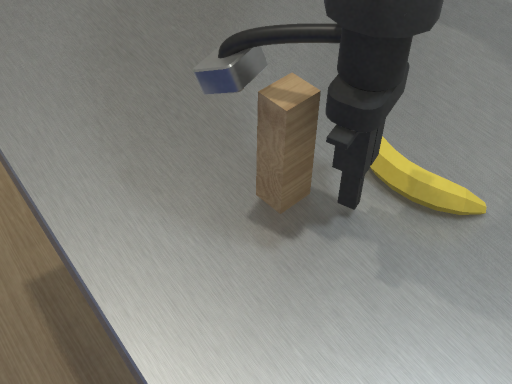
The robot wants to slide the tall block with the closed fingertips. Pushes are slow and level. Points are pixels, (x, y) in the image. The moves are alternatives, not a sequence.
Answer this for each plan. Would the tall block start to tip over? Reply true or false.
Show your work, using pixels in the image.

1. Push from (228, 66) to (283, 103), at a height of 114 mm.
Center of mass: (285, 146)
The push is 114 mm up, and the edge of the base is 18 mm past the center of mass.
Tipping takes table friction over about 0.2, and most tables have more.
Answer: true

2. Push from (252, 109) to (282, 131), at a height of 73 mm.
Center of mass: (285, 146)
The push is 73 mm up, and the edge of the base is 16 mm past the center of mass.
Tipping takes table friction over about 0.2, and most tables have more.
Answer: true
